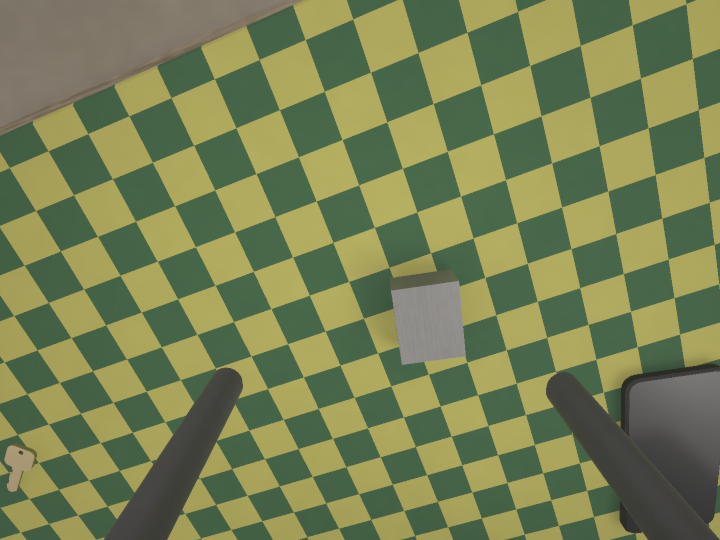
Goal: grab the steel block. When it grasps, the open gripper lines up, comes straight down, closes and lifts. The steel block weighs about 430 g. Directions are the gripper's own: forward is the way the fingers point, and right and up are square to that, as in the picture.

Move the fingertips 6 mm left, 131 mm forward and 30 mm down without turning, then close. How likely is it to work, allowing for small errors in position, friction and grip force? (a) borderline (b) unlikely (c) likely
b

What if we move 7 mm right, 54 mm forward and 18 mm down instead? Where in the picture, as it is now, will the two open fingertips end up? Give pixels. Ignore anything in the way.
(293, 350) and (506, 352)

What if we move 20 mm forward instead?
(258, 352) and (522, 355)

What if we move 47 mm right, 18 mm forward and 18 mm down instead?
(376, 396) and (637, 400)

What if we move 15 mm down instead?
(247, 416) and (538, 421)

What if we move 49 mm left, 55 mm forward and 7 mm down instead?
(177, 329) and (391, 331)

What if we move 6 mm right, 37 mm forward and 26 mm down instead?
(286, 384) and (515, 387)

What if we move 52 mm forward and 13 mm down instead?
(277, 343) and (494, 346)
